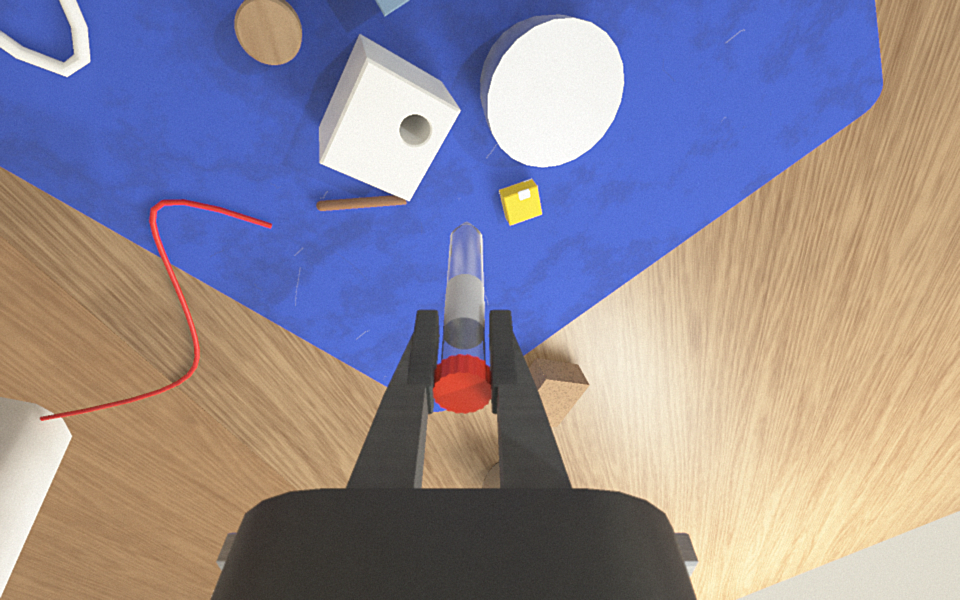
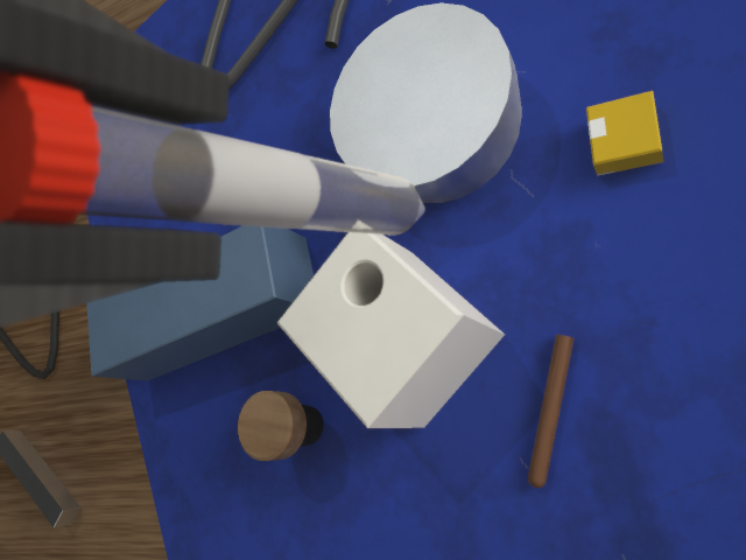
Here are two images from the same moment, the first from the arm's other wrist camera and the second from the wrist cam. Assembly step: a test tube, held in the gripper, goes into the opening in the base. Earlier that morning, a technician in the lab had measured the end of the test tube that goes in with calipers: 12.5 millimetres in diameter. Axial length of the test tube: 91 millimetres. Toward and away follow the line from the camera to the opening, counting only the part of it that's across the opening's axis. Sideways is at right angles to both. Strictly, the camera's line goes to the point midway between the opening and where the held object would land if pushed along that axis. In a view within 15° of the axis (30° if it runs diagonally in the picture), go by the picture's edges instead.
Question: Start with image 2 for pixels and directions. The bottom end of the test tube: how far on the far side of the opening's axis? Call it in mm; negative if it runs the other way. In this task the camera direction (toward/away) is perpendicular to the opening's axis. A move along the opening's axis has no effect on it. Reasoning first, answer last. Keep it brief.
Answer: Image 2: tip at [418, 209], opening at [362, 283]
Image 1: tip at [466, 225], opening at [415, 130]
Let g be the gap along the axis, d the offset away from image 2's camera, and s the offset downward in image 2
s ≈ -23.9 mm
In image 2 it looks -5.4 mm out along the axis: 0.52 g + 0.85 d + 0.11 s = -5.4
In image 1 it looks 41.4 mm out along the axis: 0.37 g - 0.72 d - 0.59 s = 41.4
Solving: g = 30.8 mm, d = -22.1 mm
So: -22.1
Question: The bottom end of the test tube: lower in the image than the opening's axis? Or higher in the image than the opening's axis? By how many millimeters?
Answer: Higher, 23.9 mm
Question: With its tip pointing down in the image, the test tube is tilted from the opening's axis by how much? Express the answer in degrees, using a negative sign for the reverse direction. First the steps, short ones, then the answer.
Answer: Tip at [418, 209]
50 mm back along its center line: [269, 187]
If it were straight, that would be at [293, 111]
The difference has a component of 77.7 px down in the image
At about 6.31 px/mm, that's 77.7 / 6.31 = 12.3 mm
Its tail end leans asin(12.3 / 50) = 14° that way, so its tip points up in the image
So: -14
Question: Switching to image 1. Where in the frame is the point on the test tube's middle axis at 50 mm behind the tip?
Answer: [464, 298]
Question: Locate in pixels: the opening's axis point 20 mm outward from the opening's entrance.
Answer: [423, 149]
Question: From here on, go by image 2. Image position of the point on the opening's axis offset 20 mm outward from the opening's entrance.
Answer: [326, 268]
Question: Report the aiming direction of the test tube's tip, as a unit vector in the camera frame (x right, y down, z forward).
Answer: [0.54, -0.03, 0.84]
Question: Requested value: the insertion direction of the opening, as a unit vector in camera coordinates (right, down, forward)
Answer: [0.46, 0.21, 0.86]
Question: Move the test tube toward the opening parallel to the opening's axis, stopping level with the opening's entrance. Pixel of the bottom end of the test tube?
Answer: [463, 244]
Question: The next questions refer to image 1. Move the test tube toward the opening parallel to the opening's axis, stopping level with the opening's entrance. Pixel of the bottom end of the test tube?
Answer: [450, 190]
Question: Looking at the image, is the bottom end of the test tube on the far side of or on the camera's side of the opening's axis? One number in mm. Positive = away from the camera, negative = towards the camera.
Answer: +32.4
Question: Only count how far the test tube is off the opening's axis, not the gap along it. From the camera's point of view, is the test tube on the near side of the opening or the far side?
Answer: The far side.
